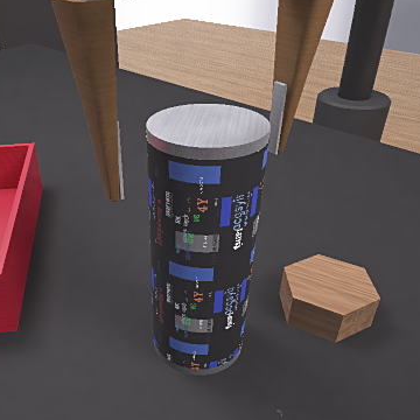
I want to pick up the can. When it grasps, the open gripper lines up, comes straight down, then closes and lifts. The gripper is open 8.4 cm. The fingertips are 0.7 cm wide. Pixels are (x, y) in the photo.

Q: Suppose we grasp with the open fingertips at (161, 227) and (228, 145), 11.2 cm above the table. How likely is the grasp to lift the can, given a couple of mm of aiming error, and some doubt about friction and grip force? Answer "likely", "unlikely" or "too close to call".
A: likely
